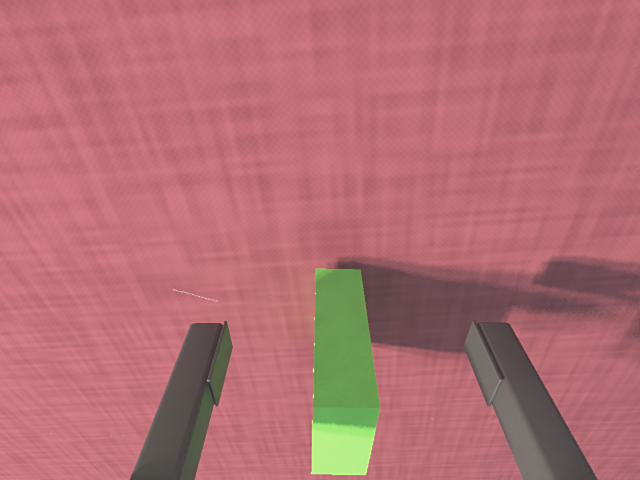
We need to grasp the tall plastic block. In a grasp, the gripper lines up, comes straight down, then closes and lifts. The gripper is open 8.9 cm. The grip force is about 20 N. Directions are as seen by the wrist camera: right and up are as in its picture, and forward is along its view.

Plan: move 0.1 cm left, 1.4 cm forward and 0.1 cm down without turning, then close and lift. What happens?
It's held firmly, and lifts cleanly.

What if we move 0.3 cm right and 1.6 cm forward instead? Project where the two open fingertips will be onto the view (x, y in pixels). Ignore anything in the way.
[246, 323] and [457, 323]

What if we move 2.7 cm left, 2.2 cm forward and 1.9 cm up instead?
[180, 278] and [384, 277]

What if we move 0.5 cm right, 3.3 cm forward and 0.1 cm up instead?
[258, 313] and [448, 312]

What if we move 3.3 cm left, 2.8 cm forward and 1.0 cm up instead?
[173, 295] and [369, 295]

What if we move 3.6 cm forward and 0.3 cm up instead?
[249, 308] and [436, 307]

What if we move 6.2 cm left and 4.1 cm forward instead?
[124, 312] and [305, 311]

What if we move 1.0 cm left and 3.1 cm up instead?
[202, 251] and [439, 250]
